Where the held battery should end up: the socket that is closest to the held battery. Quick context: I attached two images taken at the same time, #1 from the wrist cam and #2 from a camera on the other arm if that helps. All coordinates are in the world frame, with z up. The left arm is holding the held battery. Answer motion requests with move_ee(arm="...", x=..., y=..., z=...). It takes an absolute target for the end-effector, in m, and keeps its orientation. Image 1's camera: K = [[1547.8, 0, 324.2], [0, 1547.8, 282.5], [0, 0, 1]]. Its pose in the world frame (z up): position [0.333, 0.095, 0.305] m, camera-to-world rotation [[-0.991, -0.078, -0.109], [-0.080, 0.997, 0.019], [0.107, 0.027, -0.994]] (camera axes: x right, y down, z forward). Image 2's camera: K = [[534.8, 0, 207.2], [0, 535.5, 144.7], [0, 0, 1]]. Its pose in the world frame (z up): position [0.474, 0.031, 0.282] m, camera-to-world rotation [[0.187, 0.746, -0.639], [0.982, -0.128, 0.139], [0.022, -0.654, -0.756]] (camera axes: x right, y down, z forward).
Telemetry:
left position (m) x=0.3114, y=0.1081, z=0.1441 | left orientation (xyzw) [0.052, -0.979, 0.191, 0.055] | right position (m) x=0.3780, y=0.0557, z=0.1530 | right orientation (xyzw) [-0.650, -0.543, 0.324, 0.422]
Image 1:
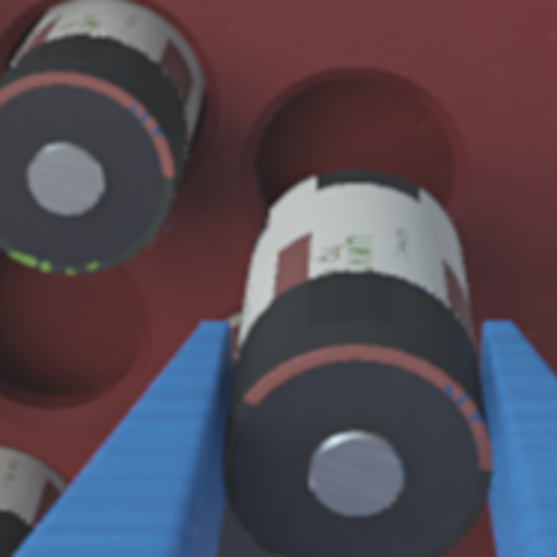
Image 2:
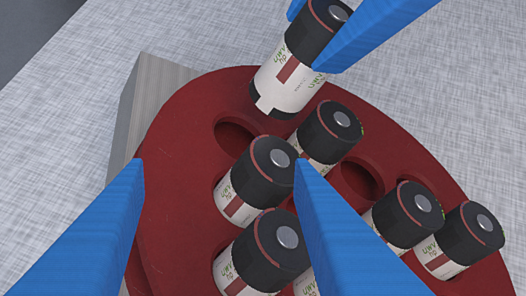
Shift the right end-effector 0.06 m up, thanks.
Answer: move_ee(arm="right", x=0.3780, y=0.0557, z=0.2130)
